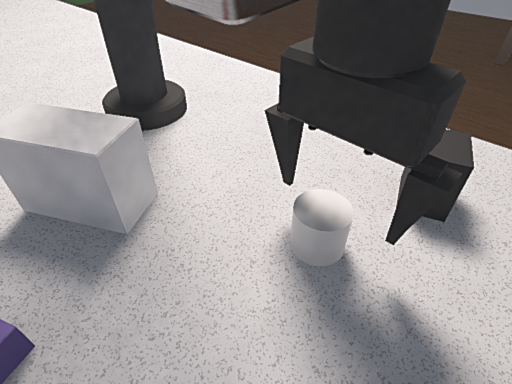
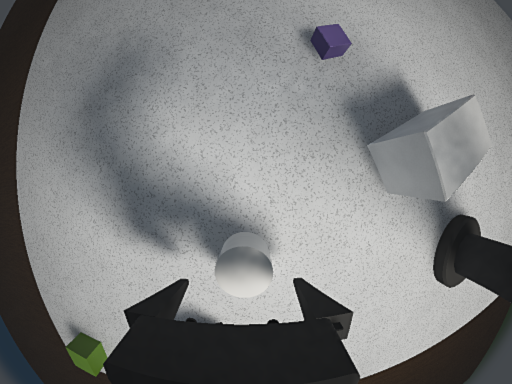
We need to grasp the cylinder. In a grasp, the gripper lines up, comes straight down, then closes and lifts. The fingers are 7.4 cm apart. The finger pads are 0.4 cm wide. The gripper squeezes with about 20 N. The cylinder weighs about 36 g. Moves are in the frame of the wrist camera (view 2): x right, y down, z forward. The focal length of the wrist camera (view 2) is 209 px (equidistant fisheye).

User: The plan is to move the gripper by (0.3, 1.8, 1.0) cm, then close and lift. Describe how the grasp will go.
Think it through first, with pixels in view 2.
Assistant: Open fingertips: (197, 296) and (293, 295)
Their height above the table: 2.0 cm
Way in: clear.
Between the pads: nothing. They close 0.8 cm to the side of it.
Answer: The fingers miss it, and close on air.

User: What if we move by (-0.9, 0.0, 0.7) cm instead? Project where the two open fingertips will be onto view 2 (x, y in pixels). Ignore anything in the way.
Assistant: (180, 276) and (278, 276)

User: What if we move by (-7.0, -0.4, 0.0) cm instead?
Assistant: (111, 264) and (193, 273)
